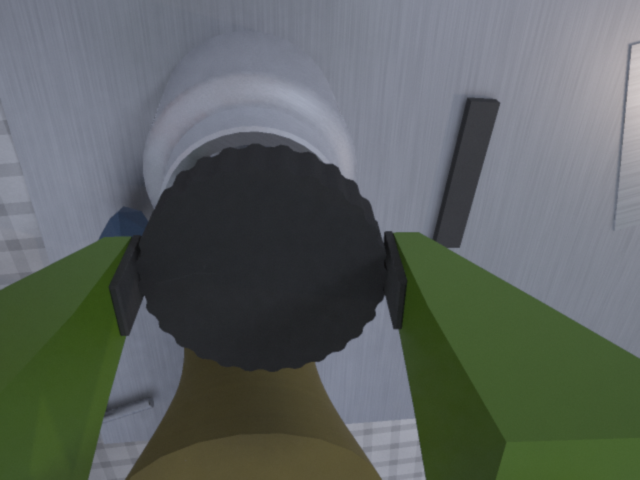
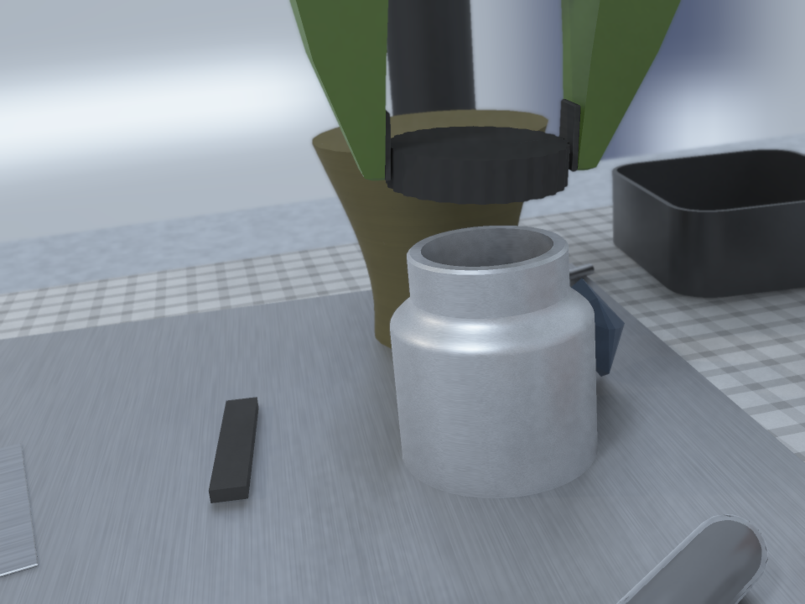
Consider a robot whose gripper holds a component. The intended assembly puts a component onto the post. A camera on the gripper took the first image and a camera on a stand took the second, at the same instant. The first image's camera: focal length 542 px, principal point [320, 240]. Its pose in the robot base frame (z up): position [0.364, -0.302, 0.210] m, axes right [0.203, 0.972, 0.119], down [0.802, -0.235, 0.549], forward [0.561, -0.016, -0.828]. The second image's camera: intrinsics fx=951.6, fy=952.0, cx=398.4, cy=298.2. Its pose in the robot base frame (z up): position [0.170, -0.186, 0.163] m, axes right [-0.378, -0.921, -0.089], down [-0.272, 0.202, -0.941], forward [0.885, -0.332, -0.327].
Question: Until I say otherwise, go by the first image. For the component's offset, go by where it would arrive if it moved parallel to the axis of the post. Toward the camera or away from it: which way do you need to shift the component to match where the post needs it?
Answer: Away
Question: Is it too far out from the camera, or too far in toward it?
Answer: Too far in toward the camera, 2.6 mm.
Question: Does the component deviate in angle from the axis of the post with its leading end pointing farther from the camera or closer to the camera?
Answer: Farther
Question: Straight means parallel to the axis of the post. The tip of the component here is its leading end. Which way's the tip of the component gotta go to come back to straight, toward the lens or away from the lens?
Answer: Toward
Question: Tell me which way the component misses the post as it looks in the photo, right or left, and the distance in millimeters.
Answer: Right, 2.7 millimeters
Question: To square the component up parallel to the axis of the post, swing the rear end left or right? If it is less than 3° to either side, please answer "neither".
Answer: Right
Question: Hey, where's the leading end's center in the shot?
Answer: [266, 251]
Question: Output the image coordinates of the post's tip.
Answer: [254, 215]
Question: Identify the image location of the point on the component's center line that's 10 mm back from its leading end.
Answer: [264, 274]
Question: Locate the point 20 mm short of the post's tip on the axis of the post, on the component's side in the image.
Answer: [255, 255]
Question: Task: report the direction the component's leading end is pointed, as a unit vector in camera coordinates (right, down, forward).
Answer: [-0.04, -0.53, 0.85]
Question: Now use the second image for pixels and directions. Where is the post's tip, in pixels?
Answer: [486, 246]
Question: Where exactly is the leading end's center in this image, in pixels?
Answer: [476, 181]
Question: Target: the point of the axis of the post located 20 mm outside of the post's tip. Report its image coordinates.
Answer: [482, 187]
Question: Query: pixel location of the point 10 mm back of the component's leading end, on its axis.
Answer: [476, 150]
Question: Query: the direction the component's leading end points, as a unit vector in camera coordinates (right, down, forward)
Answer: [0.01, 0.94, 0.34]
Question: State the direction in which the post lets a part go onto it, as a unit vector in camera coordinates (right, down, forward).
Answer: [0.09, 0.94, 0.33]
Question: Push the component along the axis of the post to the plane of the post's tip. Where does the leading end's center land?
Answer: [480, 249]
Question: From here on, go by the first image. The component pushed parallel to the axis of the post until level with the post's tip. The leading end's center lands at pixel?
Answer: [263, 207]
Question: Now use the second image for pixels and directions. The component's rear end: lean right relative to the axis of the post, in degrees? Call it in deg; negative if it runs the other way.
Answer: 5
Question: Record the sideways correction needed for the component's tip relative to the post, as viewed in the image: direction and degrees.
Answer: Right, 5°
